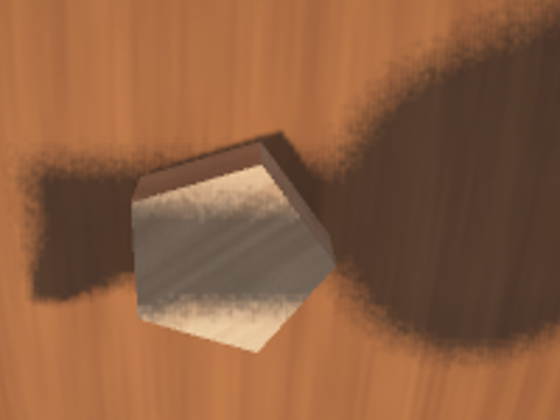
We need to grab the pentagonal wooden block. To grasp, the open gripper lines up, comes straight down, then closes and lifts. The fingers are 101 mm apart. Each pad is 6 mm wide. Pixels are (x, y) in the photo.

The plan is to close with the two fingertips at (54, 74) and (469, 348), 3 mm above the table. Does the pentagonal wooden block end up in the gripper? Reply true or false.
true
